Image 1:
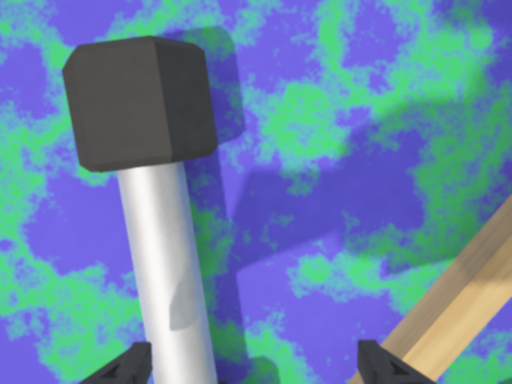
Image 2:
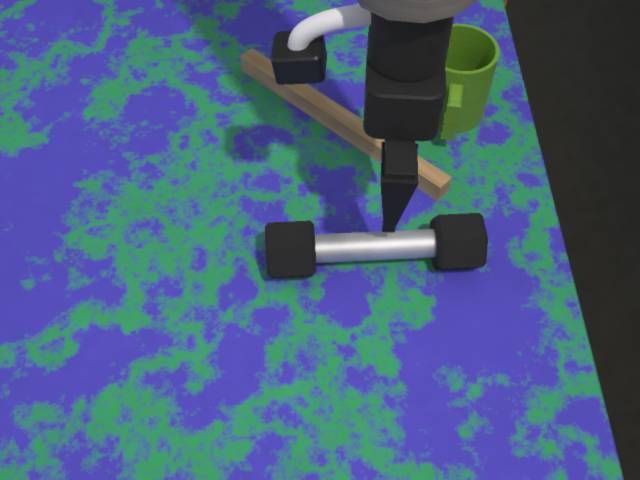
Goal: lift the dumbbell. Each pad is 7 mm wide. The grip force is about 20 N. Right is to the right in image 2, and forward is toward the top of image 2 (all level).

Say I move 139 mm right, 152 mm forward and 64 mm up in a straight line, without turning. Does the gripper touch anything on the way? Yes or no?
No
